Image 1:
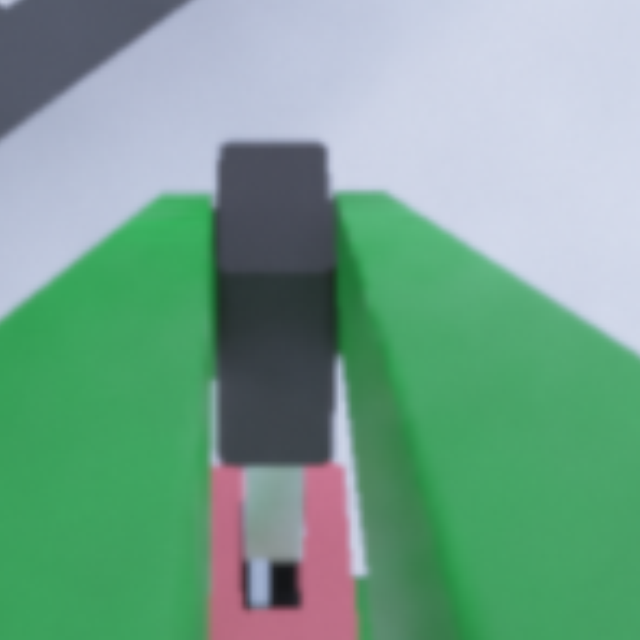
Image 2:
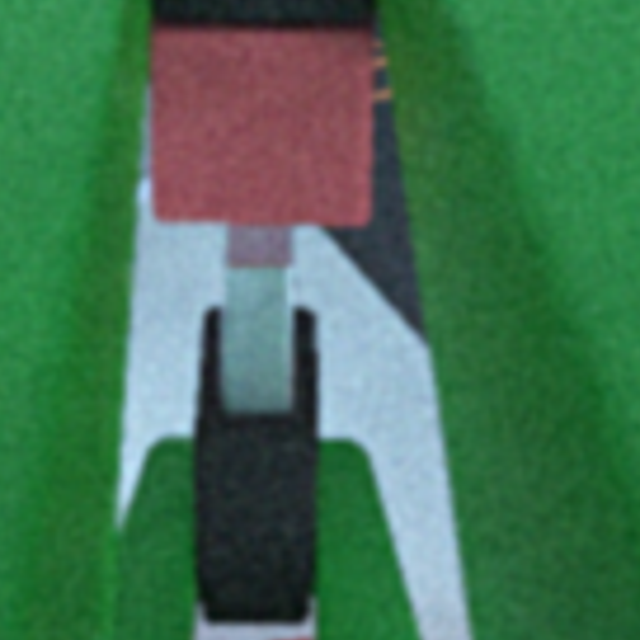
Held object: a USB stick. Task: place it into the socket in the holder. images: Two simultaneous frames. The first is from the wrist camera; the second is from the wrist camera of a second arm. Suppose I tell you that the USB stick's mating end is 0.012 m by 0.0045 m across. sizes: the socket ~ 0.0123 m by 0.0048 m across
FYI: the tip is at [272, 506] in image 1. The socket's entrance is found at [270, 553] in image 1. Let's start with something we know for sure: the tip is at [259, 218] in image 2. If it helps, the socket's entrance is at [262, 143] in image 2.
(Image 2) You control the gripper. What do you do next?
It's lined up and straight, so guide it straight in.
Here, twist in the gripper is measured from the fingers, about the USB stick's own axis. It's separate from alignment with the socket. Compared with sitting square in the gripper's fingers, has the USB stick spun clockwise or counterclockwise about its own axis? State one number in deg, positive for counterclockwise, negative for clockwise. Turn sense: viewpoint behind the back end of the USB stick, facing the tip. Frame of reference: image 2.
0
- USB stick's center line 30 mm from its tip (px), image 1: [274, 204]
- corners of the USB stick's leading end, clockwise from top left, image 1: [243, 453], [298, 453], [303, 562], [244, 562]
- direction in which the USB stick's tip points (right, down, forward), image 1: [0.01, 0.80, 0.60]
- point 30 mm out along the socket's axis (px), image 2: [259, 499]
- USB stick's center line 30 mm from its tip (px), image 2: [256, 558]
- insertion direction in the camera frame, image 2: [0.00, -0.94, -0.34]
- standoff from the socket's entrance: 5.7 mm
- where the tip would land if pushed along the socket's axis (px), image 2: [260, 144]
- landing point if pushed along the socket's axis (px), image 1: [272, 554]
